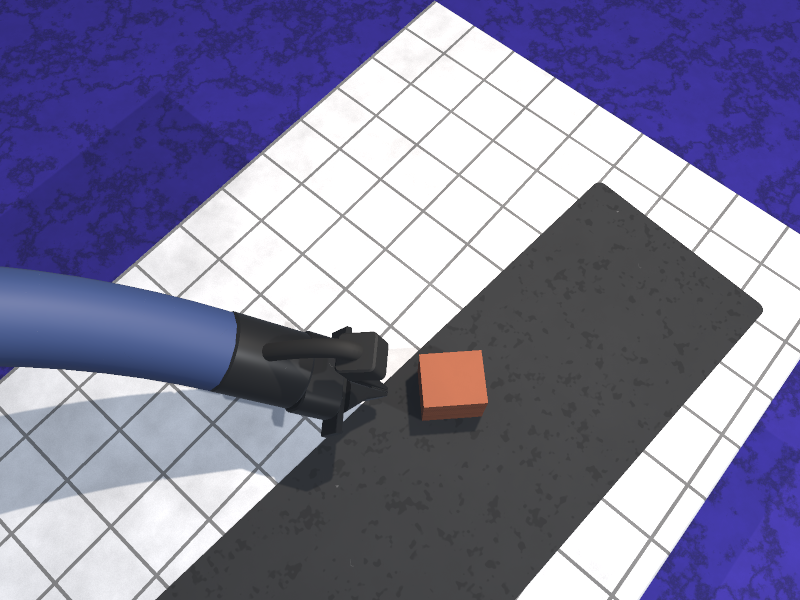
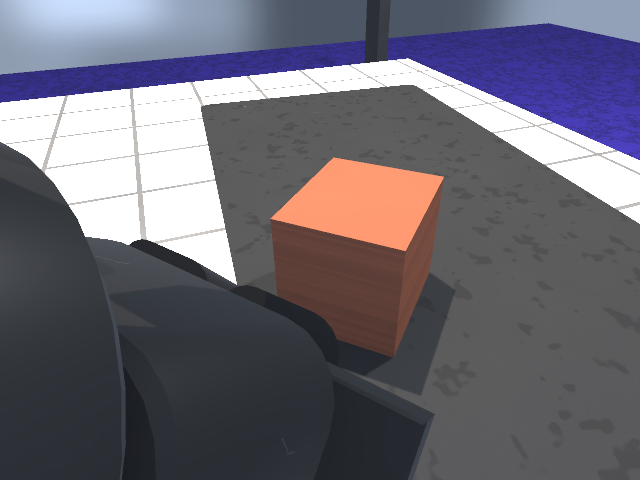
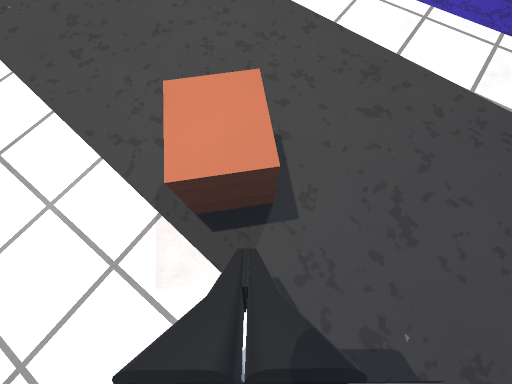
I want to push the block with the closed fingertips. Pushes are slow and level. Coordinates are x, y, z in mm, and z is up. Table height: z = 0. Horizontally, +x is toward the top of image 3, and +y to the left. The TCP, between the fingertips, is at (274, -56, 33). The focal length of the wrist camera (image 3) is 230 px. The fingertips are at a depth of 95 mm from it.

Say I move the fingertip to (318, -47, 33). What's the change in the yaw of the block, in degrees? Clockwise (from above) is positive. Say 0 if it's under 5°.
0

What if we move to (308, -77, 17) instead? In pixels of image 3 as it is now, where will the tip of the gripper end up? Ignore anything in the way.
(288, 196)

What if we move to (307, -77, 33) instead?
(294, 186)
